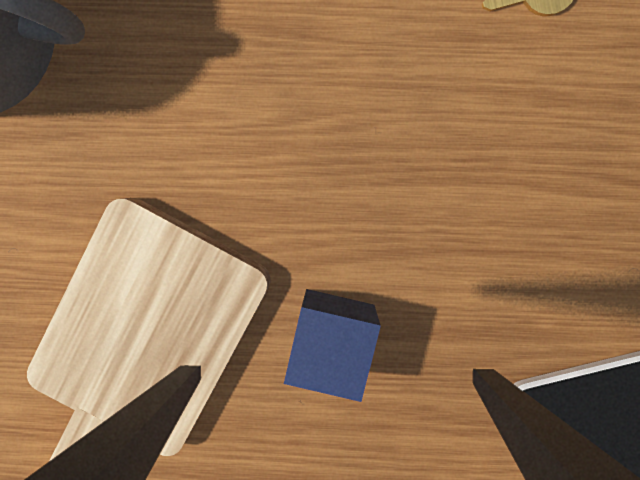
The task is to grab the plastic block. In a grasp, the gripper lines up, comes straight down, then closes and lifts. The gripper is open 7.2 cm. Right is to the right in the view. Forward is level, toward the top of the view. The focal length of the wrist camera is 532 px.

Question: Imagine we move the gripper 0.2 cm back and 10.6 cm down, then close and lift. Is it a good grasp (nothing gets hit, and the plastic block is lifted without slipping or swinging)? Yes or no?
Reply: No

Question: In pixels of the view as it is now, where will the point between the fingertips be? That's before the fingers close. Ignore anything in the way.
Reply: (335, 293)

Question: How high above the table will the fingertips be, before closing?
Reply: 2.5 cm

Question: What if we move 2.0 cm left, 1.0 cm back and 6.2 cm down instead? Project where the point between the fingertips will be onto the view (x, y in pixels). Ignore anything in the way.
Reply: (284, 339)

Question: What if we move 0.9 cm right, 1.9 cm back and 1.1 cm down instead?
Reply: (366, 425)

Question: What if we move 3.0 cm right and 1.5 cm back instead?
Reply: (448, 428)

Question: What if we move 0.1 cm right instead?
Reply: (338, 373)

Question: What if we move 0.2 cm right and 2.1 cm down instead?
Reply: (341, 348)

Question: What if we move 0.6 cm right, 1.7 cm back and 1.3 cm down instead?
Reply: (354, 412)

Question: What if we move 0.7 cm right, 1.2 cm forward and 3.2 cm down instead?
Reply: (358, 301)

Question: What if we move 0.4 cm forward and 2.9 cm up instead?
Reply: (335, 405)
